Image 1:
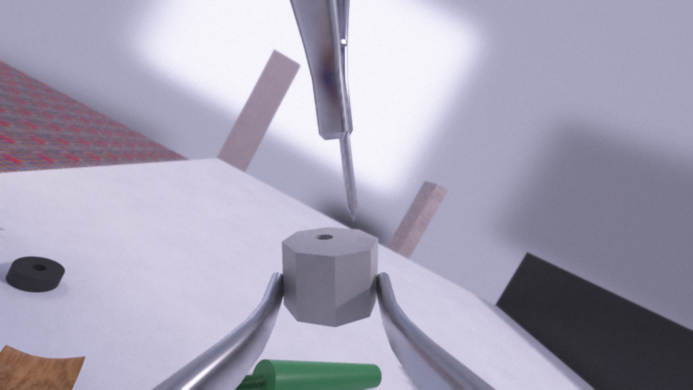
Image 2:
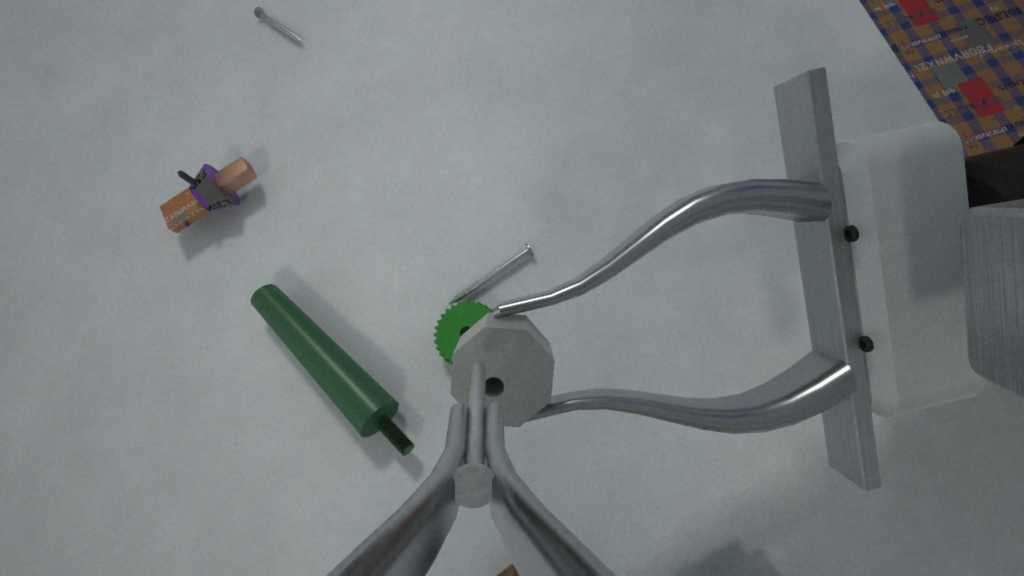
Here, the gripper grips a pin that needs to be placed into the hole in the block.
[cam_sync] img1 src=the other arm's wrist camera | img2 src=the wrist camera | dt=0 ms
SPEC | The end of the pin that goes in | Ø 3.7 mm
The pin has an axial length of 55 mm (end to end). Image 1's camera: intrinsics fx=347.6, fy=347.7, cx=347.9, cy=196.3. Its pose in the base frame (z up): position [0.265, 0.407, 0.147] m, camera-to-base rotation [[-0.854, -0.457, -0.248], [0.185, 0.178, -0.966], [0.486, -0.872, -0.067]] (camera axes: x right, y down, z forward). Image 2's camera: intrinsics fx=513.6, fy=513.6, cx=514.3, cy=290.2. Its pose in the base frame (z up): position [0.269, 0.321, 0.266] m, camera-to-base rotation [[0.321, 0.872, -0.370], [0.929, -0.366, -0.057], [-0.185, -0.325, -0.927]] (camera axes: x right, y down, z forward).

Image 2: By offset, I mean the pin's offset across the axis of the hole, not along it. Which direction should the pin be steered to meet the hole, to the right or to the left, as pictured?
It should be steered to the right.
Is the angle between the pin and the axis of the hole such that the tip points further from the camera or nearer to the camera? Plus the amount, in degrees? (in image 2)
5° nearer
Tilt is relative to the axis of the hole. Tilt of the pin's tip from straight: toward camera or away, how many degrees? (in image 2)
Toward, 5°
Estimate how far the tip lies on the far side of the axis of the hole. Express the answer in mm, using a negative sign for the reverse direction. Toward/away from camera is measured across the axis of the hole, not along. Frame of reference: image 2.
-8
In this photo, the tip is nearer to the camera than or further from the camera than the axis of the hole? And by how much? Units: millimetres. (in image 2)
8 mm nearer
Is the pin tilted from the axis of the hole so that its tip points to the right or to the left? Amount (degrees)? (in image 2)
4° left
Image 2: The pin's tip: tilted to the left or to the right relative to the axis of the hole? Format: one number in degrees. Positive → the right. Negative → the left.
-4
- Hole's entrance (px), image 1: (324, 237)
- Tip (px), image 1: (353, 220)
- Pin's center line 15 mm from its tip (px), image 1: (348, 175)
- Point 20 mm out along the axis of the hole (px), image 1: (323, 176)
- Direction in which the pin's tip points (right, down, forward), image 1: [0.11, 0.97, 0.21]
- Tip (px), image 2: (478, 361)
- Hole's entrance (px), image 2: (493, 387)
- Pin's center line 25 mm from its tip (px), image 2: (477, 403)
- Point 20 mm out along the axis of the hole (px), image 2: (490, 414)
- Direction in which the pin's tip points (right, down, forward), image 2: [-0.05, -0.25, 0.97]
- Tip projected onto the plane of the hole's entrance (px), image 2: (480, 355)
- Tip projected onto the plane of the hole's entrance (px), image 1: (353, 235)
